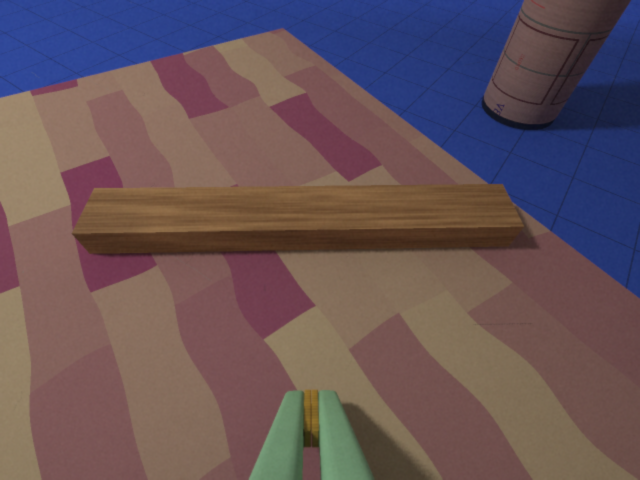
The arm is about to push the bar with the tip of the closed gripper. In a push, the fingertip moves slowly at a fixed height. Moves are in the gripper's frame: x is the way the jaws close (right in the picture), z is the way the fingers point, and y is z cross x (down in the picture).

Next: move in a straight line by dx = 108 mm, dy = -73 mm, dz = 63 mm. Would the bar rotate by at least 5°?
Yes.
